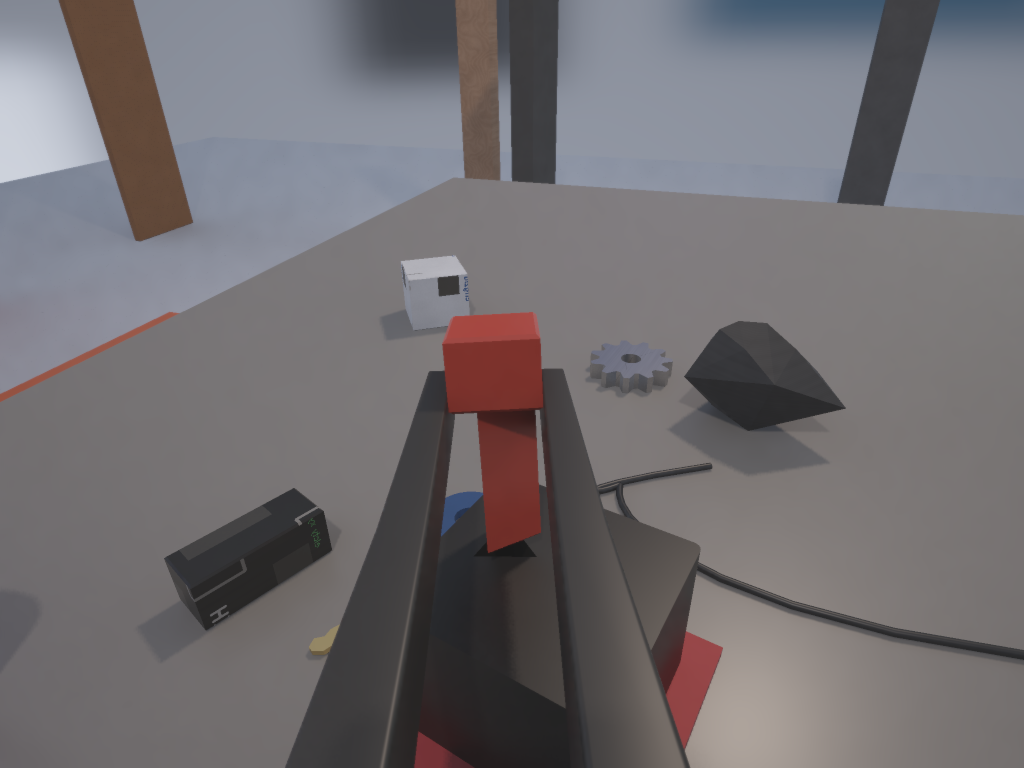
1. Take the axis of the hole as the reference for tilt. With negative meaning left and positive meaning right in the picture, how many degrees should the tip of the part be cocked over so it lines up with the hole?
-2°
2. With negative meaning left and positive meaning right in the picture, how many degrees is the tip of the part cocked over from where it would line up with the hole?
2°
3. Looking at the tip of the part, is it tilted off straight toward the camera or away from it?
Toward
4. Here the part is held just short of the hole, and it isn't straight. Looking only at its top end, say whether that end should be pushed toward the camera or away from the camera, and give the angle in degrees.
Toward the camera, 10°
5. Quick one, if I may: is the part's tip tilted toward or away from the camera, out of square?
Toward
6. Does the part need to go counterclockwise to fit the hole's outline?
No
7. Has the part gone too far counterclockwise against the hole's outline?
Yes
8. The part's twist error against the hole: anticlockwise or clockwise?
The twist error is anticlockwise.
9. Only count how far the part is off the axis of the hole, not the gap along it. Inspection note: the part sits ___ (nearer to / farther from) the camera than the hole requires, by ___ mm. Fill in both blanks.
Nearer to, 1.9 mm
